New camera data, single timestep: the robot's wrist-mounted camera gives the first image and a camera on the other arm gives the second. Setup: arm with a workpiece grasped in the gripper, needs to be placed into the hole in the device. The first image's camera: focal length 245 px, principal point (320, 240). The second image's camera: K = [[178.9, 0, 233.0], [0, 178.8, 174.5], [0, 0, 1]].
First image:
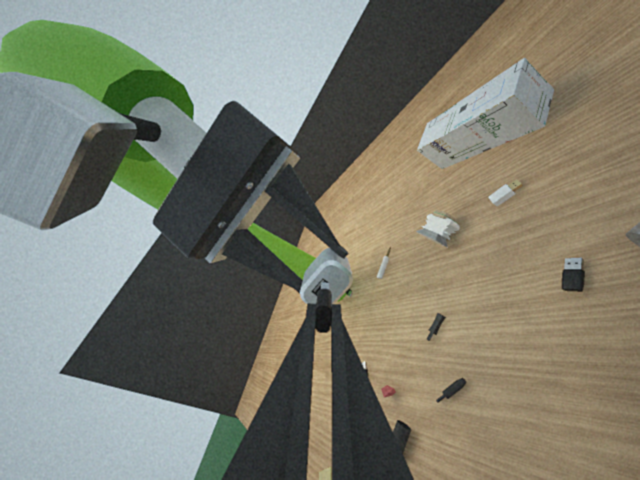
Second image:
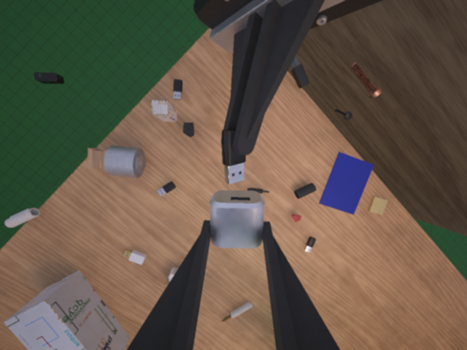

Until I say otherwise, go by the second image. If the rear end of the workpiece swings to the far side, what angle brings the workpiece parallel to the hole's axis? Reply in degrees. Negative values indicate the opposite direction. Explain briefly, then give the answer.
If it were straight, the workpiece would be seen about 70° from end-on
It's seen about 67° from end-on
Its rear end leans 70 - 67 = 3° to the near side, so its tip points to the far side
Answer: 3
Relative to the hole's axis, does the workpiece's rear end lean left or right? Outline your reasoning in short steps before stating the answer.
Tip at (234, 181)
30 mm back along its center line: (233, 132)
If it were straight, that would be at (235, 132)
The difference has a component of 1.7 px left
At about 1.77 px/mm, that's 1.7 / 1.77 = 1.0 mm
Its rear end leans asin(1.0 / 30) = 2° that way, so its tip points right
Answer: left
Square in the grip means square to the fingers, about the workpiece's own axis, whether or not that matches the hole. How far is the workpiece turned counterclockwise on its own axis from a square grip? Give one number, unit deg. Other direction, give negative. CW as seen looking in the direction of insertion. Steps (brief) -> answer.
Across its tip, its midline runs from (226, 183) to (242, 179)
Square in the fingers, that would run from (226, 183) to (242, 179)
So it's rolled about 0°
Answer: 0
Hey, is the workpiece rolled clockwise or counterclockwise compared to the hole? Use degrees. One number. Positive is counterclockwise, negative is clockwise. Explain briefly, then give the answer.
Across its tip, its midline runs from (226, 183) to (242, 179)
Matched to the hole, that would run from (225, 181) to (244, 181)
So it's rolled about 38° counterclockwise
Answer: 38
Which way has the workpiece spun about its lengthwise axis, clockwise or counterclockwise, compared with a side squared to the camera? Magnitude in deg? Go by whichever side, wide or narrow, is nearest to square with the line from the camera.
36° counterclockwise
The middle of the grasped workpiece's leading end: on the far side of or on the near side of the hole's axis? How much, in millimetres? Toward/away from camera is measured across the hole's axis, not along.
1.5 mm to the far side
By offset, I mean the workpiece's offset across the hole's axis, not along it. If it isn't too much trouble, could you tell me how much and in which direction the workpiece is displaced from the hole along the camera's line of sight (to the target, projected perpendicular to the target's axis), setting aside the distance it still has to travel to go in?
1.5 mm away from the camera
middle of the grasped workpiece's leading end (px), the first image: (325, 292)
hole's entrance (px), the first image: (319, 287)
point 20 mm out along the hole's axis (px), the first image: (318, 302)
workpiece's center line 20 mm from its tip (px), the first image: (324, 307)
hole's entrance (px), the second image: (240, 198)
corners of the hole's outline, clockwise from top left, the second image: (230, 196), (249, 197), (250, 200), (230, 200)
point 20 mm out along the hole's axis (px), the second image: (241, 168)
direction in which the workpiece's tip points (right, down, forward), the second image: [0.03, 0.93, 0.36]
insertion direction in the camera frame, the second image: [-0.01, 0.95, 0.32]
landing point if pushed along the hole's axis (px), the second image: (234, 197)
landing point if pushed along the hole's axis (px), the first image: (325, 284)
